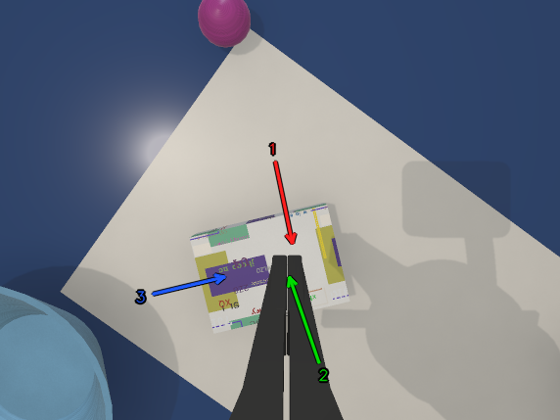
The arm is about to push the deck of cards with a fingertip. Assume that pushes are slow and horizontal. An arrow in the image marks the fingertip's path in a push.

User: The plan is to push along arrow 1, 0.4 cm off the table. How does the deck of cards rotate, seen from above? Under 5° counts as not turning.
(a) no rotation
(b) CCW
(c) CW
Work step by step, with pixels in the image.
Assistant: The push goes from [275, 162] to [292, 242].
In the image, it goes mostly down.
The center of mass is at [270, 265].
The push's line passes right of the center of mass.
Pushing down, right of the center of mass, turns it clockwise.
Answer: c
